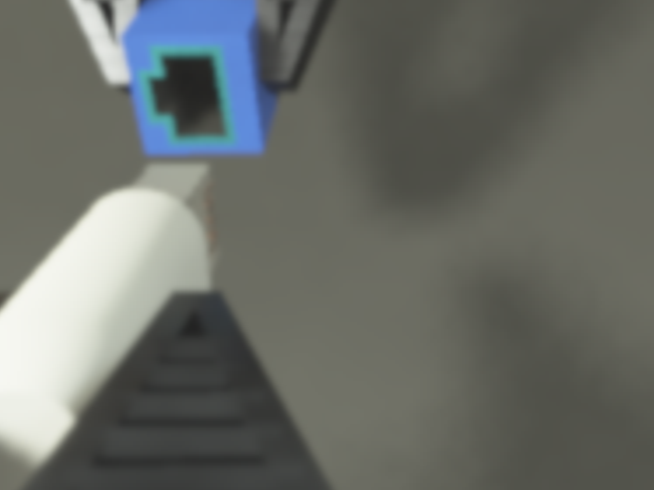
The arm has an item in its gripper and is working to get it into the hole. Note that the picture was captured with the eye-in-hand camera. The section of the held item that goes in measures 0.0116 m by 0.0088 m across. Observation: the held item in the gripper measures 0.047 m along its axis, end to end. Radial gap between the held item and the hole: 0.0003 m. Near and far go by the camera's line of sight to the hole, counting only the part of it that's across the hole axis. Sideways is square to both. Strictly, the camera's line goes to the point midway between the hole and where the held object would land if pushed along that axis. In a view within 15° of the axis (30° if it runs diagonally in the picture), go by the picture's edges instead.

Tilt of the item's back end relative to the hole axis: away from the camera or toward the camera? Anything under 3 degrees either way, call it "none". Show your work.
If it were straight, the item would be seen about 34° from end-on
It's seen about 26° from end-on
Its back end leans 34 - 26 = 8° toward the camera, so its tip points away from the camera
So: Toward
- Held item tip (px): (186, 210)
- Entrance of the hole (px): (194, 96)
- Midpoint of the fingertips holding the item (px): (113, 329)
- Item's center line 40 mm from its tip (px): (64, 401)
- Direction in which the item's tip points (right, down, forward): [-0.02, -0.47, 0.88]
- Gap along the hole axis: 24.2 mm
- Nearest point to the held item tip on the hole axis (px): (152, 184)
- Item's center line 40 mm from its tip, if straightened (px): (87, 463)
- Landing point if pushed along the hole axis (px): (222, 120)
